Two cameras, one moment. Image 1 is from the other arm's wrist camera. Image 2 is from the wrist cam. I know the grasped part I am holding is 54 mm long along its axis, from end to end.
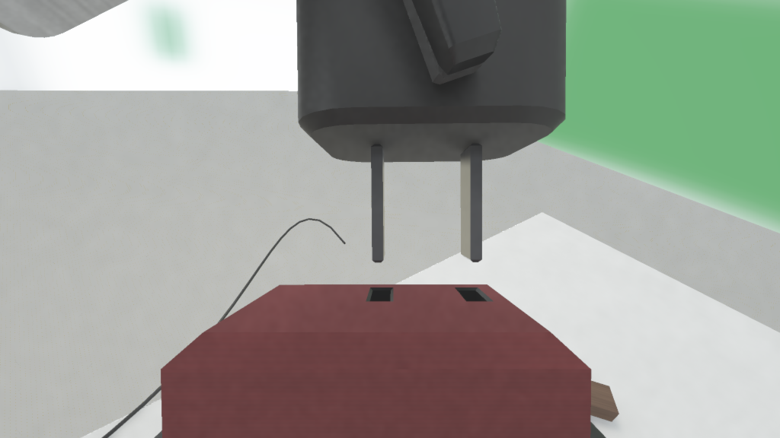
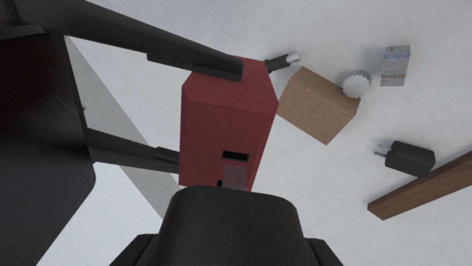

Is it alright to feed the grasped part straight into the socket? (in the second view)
Yes. It's lined up and straight, so push it straight in.

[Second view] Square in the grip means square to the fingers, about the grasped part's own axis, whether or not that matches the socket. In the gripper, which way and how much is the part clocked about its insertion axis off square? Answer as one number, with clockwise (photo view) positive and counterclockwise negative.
10°

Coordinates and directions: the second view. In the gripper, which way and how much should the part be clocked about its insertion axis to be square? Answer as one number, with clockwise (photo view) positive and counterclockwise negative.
-10°
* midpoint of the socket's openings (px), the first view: (426, 293)
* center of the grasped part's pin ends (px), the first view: (424, 259)
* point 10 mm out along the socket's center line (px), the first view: (426, 221)
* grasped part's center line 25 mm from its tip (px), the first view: (423, 77)
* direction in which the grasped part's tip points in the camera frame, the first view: [0.01, 1.00, 0.03]
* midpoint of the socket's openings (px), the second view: (231, 171)
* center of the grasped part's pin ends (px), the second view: (231, 182)
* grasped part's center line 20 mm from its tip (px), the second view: (227, 248)
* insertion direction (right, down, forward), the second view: [0.02, -0.55, 0.83]
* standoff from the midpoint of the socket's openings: 4.8 mm
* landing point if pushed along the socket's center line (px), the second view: (232, 171)
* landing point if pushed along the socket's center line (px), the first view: (424, 293)
